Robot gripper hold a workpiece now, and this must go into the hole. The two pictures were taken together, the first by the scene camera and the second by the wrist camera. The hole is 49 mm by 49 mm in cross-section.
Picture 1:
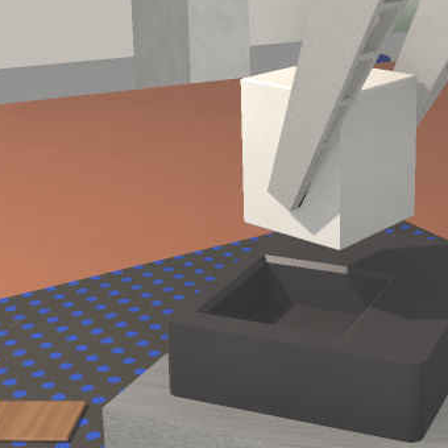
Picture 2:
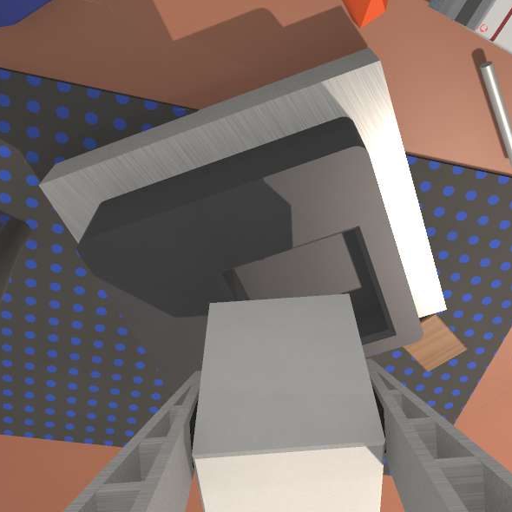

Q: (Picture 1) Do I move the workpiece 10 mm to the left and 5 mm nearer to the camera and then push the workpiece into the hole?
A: Not yet. Roll the workpiece 17 deg anticlockwise, as seen from its tail end. Then make that move, and push it straight in.
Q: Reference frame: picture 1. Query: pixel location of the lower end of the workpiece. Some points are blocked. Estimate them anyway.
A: (330, 219)
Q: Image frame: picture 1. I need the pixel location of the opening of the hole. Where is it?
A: (301, 291)
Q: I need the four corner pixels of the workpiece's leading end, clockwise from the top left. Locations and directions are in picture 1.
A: (246, 223), (322, 193), (411, 216), (339, 250)
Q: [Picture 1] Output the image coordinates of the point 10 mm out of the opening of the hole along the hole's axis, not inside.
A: (300, 265)
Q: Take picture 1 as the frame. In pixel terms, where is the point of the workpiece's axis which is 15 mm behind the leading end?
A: (330, 178)
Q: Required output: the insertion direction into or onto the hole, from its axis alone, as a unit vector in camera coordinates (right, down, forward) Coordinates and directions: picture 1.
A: [-0.02, 0.96, 0.26]
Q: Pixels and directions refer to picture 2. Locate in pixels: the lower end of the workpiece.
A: (282, 348)
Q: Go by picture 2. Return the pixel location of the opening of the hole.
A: (309, 305)
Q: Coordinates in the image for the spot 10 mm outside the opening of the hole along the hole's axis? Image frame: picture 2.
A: (312, 324)
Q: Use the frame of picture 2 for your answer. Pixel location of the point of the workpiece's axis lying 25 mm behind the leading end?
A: (286, 414)
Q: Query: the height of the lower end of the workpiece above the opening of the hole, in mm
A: 24
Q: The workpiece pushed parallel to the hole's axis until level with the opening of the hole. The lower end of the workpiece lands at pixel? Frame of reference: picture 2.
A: (279, 298)
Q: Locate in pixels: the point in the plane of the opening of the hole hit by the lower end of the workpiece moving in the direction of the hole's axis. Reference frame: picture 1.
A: (330, 285)
